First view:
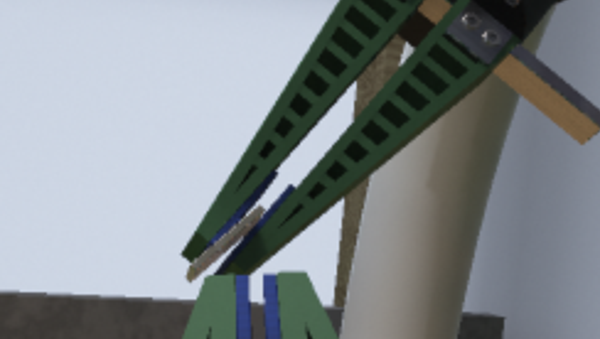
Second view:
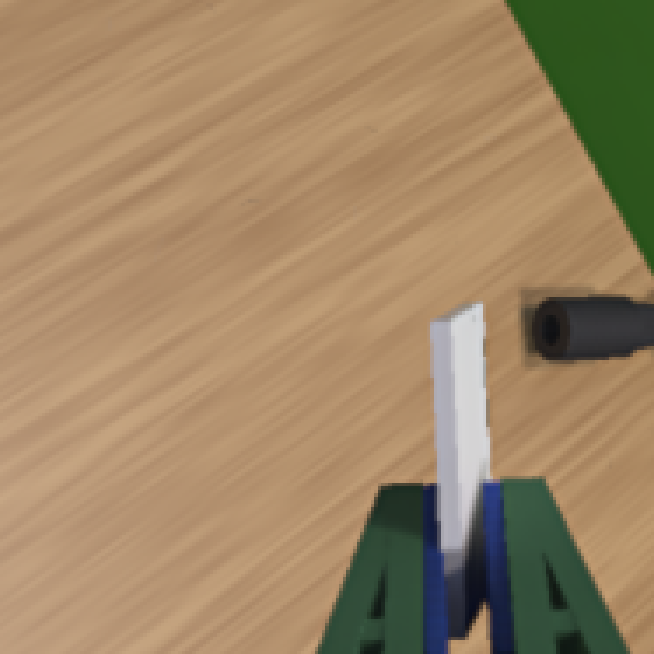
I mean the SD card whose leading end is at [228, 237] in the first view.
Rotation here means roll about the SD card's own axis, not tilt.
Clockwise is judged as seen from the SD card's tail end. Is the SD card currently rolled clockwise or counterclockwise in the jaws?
counterclockwise
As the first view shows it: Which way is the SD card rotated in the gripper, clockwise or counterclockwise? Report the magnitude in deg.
clockwise, 8°
